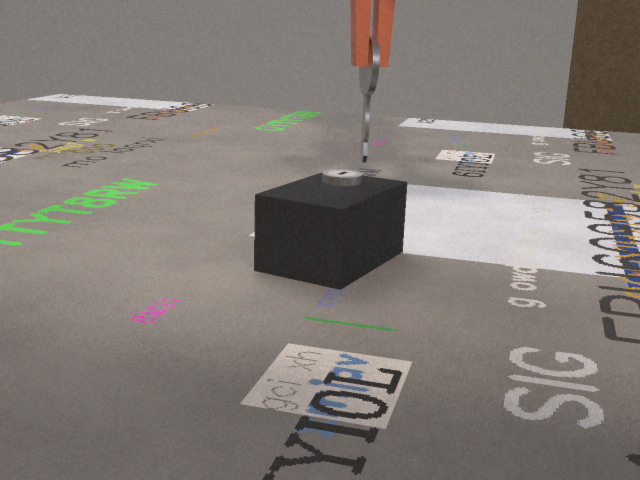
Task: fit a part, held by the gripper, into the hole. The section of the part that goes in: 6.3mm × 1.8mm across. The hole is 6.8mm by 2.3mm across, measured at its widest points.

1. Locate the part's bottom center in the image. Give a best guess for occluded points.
[363, 162]
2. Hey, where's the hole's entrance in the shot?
[342, 173]
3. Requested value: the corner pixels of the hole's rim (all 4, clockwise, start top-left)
[336, 174], [343, 171], [348, 172], [341, 174]
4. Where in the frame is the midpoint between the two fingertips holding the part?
[369, 65]
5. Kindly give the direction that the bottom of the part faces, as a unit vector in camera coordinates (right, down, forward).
[-0.04, 0.99, 0.15]
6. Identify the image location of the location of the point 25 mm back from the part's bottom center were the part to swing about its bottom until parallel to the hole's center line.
[366, 102]
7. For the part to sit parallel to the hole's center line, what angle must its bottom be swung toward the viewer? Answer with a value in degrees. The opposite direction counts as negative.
-8
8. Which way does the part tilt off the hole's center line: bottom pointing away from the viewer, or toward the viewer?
Toward
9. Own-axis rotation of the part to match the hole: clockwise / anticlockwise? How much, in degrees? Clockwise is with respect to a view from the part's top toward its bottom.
Can't tell exactly from this view: somewhere between 62° clockwise and 30° clockwise. A closer look or another angle would help.
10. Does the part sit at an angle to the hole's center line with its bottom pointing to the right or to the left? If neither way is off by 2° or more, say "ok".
ok
